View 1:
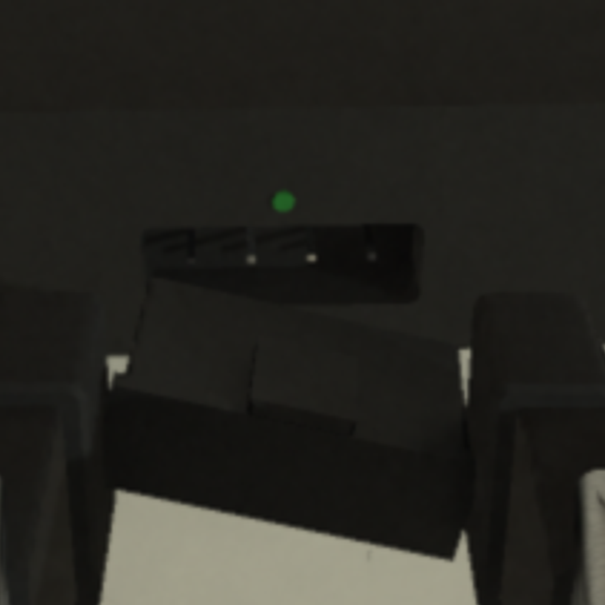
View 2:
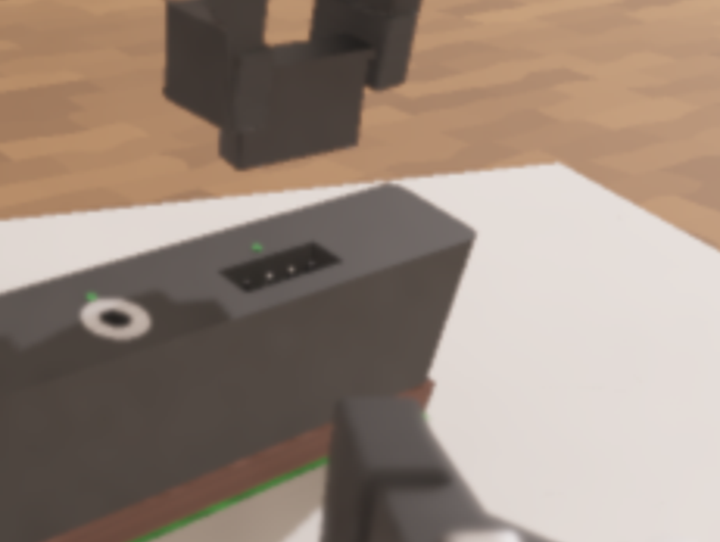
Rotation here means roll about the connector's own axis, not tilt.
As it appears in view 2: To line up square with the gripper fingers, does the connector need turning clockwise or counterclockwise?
Counterclockwise
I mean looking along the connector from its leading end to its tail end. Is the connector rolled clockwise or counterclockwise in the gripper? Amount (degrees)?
Counterclockwise, 13°
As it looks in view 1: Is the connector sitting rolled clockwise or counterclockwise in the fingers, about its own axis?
Clockwise
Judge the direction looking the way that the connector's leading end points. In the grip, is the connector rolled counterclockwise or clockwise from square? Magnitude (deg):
Clockwise, 13°
